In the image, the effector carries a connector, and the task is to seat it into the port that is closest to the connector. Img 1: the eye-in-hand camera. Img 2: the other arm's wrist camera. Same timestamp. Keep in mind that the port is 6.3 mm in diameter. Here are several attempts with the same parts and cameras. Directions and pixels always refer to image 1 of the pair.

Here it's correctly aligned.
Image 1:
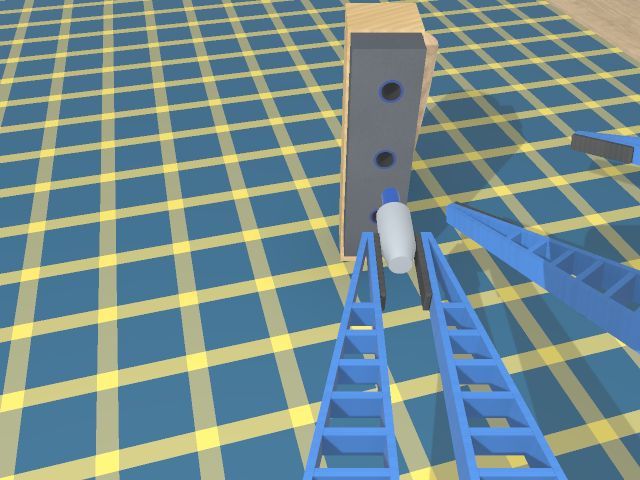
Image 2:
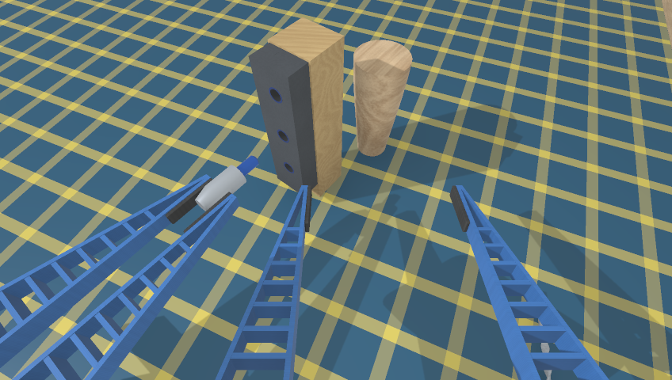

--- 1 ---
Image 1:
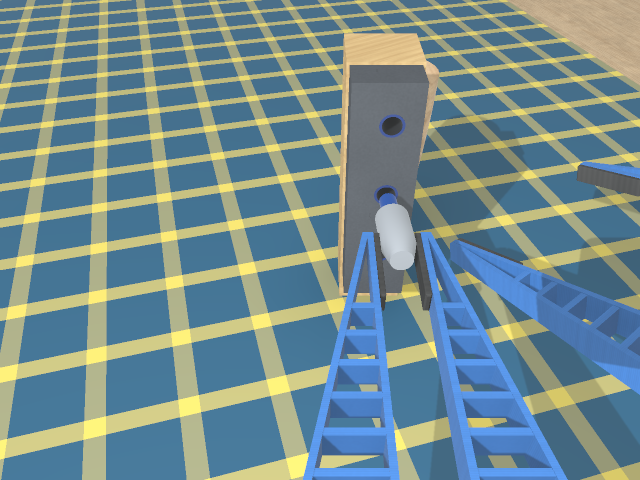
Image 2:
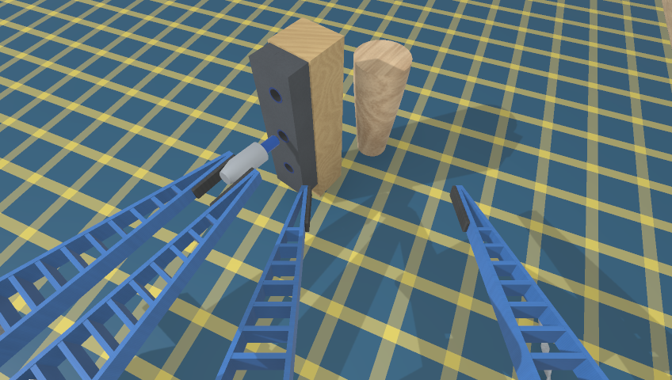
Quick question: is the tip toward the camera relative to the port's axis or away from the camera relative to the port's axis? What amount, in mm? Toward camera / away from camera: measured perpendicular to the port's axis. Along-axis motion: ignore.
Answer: Toward, 1 mm
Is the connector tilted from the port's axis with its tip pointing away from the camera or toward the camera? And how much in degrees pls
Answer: Away, 5°
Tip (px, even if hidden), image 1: (387,199)
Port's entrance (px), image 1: (385,194)

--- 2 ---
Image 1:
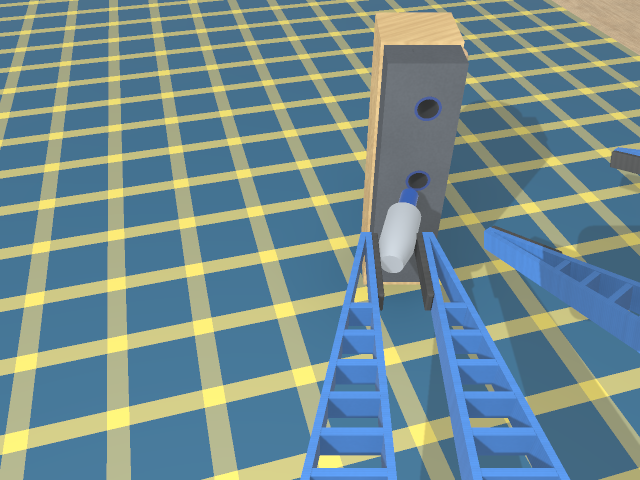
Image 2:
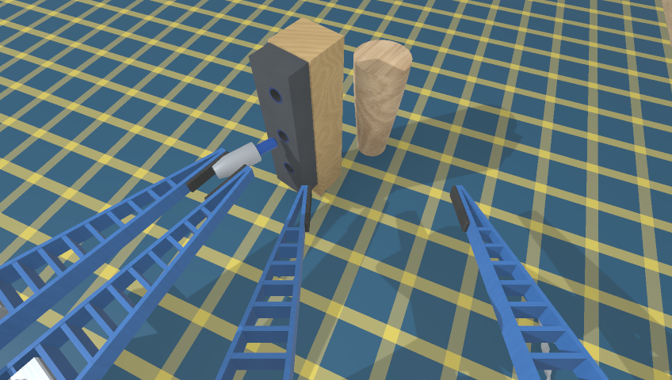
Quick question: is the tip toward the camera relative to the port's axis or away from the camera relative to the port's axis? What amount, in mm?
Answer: Away, 2 mm
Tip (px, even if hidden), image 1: (410,193)
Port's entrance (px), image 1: (417,180)

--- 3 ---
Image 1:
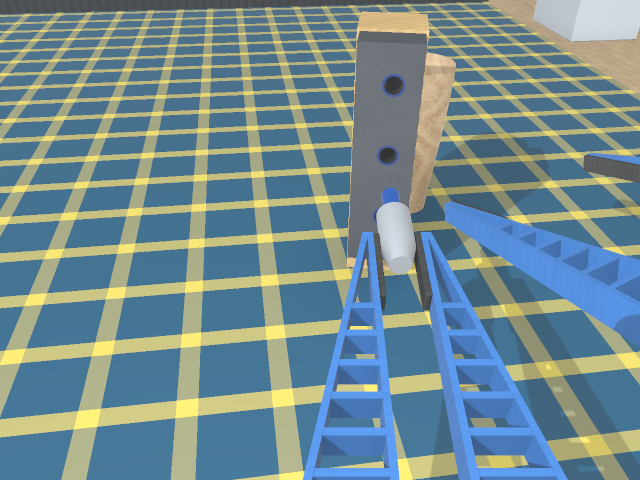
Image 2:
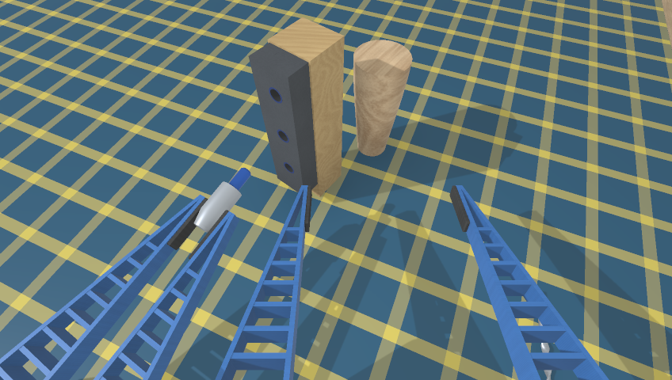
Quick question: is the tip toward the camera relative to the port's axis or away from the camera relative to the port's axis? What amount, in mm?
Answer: 0 mm
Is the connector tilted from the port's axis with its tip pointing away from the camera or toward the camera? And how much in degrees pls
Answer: Toward, 8°
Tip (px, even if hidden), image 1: (389,193)
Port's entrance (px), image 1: (387,155)

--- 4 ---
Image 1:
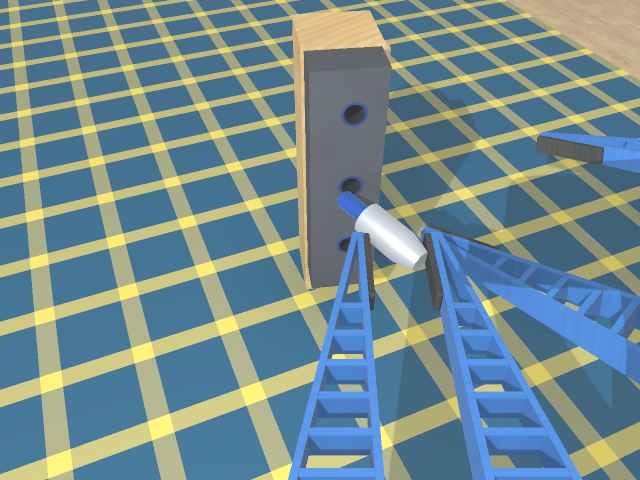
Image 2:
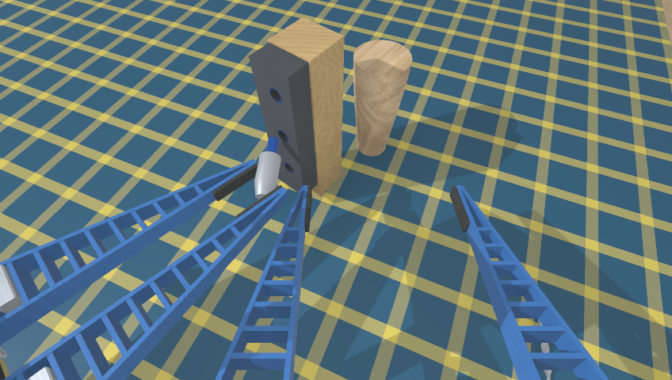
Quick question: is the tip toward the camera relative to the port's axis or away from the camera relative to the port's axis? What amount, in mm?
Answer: Away, 1 mm
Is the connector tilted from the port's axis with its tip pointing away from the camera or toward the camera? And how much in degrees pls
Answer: Toward, 17°
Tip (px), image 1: (341,197)
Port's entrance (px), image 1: (351,186)

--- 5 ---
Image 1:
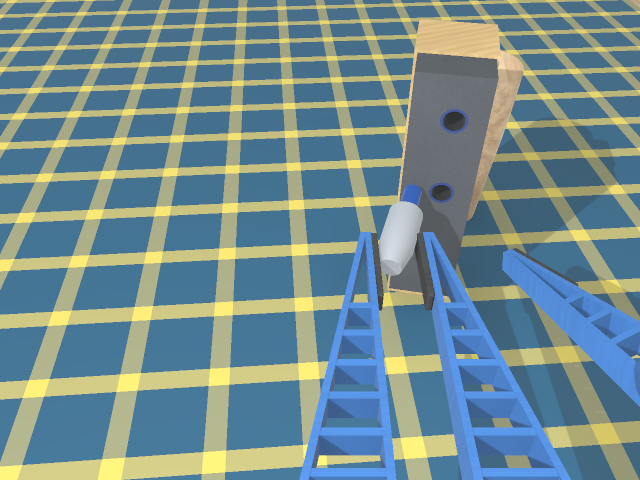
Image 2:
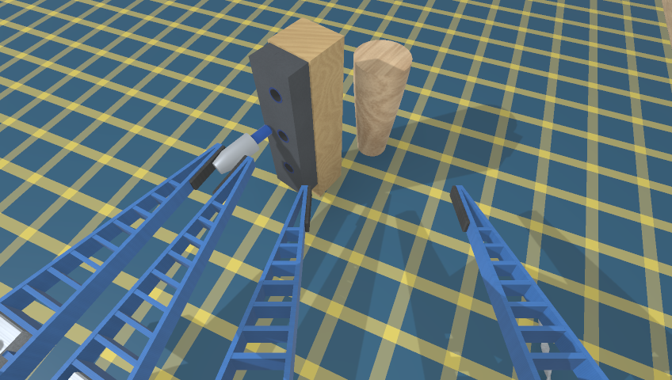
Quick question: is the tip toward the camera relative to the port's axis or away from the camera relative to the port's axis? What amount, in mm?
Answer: Toward, 1 mm
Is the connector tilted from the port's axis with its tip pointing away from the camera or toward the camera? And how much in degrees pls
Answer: Toward, 7°
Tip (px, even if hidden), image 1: (413,189)
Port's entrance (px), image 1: (441,192)
